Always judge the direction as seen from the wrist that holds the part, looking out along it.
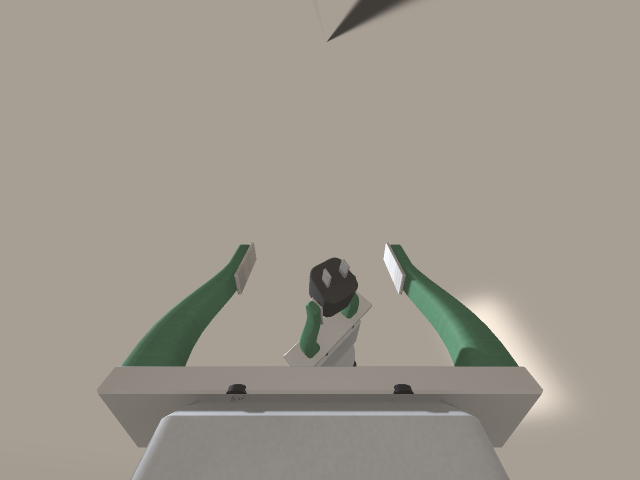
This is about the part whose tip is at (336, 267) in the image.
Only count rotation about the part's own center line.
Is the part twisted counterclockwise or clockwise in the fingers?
Counterclockwise

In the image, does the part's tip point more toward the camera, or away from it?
Toward
